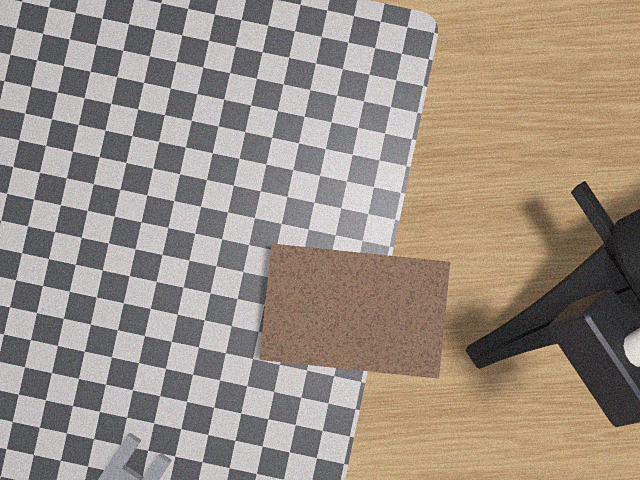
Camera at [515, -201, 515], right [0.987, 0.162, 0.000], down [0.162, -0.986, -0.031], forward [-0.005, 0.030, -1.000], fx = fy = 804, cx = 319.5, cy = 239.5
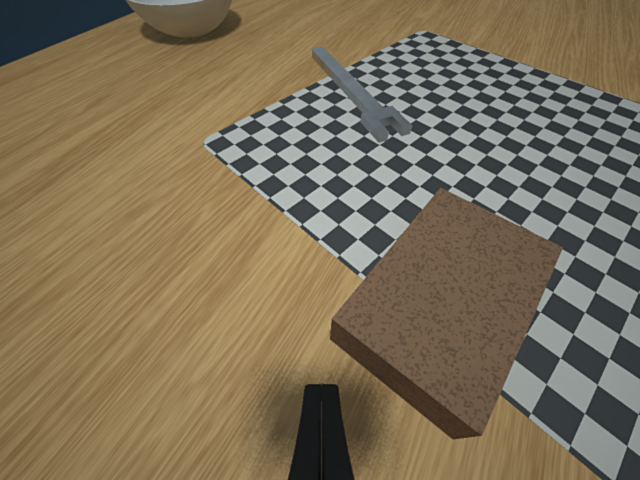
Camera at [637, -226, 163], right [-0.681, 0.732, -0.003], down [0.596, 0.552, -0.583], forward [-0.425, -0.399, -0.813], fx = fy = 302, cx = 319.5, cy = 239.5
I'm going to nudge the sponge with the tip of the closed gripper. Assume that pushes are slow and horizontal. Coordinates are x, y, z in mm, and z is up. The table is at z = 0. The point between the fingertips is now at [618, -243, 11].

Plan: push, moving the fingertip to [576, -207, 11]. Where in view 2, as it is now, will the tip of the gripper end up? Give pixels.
[439, 373]

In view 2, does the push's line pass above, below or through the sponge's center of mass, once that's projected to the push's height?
Below it

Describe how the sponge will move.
It slides, and turns counterclockwise by about 20° (seen from above).
